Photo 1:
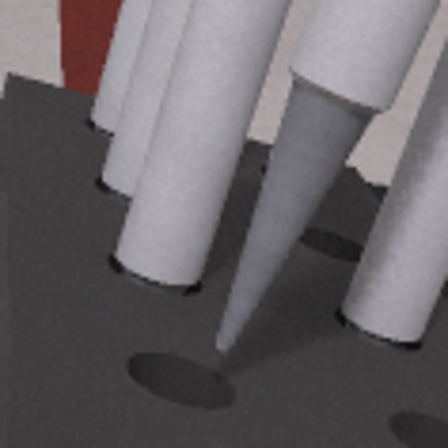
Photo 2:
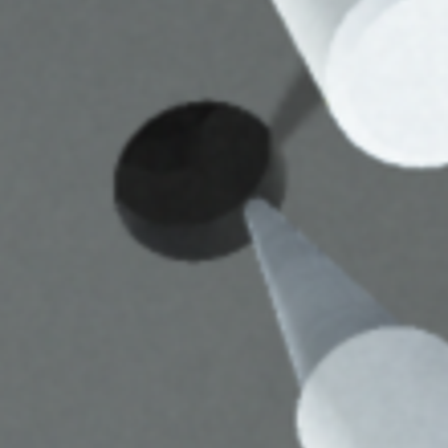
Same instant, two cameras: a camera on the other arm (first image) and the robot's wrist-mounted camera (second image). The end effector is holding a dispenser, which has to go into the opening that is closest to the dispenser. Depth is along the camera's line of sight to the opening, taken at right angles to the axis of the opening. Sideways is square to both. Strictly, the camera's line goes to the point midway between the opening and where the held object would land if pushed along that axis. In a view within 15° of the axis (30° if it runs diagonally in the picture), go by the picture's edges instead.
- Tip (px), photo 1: (222, 347)
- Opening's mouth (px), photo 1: (181, 379)
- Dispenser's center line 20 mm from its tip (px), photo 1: (294, 187)
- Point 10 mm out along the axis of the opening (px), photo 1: (208, 301)
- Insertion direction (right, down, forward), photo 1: [-0.28, 0.84, 0.46]
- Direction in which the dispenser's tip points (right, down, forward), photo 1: [-0.36, 0.82, 0.44]
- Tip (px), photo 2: (256, 210)
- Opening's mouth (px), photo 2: (200, 182)
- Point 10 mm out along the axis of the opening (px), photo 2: (223, 238)
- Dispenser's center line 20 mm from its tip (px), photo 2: (334, 329)
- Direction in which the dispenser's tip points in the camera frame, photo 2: [-0.18, -0.39, 0.90]
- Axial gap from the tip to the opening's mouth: 5.0 mm
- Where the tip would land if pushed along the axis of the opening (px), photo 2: (244, 182)
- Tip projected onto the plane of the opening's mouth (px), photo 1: (209, 386)

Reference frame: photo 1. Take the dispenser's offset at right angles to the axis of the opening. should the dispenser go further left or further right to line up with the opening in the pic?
further left

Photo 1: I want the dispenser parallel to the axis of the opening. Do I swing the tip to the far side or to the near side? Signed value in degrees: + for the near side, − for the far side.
-2

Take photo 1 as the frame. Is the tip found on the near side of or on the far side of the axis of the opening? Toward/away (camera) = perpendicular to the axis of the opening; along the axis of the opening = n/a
Far side

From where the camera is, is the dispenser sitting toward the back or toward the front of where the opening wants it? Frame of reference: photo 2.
back
